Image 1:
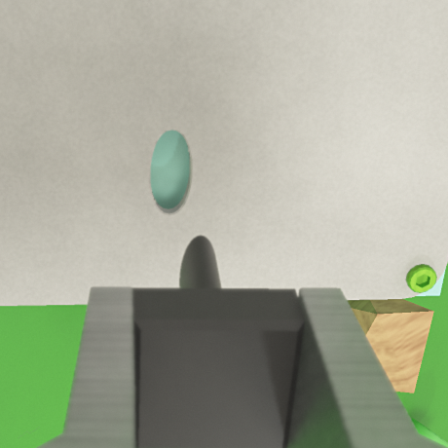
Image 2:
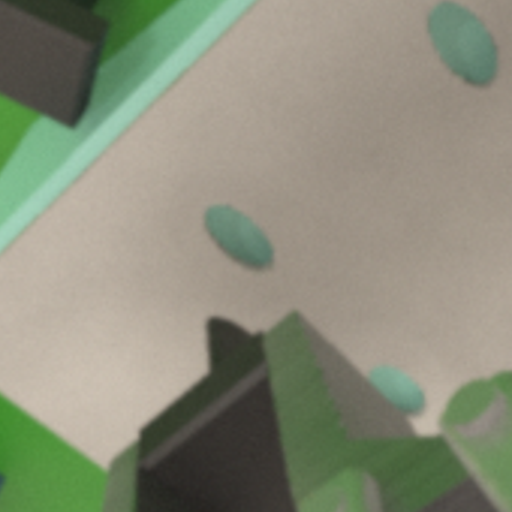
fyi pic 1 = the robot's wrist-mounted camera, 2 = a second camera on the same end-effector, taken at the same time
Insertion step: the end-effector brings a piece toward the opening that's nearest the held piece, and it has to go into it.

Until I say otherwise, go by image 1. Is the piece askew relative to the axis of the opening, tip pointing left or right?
Right
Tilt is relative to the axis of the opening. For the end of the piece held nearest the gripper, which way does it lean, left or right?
left
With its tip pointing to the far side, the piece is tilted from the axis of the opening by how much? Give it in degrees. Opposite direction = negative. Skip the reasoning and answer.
-1.8
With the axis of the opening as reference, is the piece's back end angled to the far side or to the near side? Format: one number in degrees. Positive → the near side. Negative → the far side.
-1.8
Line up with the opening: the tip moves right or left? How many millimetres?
0 mm
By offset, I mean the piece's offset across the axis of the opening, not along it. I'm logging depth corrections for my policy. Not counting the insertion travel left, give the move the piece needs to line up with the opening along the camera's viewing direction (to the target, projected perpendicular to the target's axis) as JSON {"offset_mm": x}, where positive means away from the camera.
{"offset_mm": -3}
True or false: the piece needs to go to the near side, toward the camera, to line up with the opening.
True
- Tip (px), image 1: [198, 278]
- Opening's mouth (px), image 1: [170, 173]
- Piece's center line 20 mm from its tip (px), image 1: [208, 348]
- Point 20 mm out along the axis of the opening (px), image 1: [180, 212]
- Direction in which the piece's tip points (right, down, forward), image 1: [-0.01, -0.54, 0.84]
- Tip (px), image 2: [242, 350]
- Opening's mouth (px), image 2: [240, 239]
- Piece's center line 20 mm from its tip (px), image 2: [252, 422]
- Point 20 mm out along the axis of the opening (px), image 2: [247, 290]
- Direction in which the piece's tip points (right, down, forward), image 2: [-0.01, -0.54, 0.84]
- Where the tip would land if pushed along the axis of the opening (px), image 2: [228, 233]
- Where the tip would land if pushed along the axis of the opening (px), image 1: [174, 185]
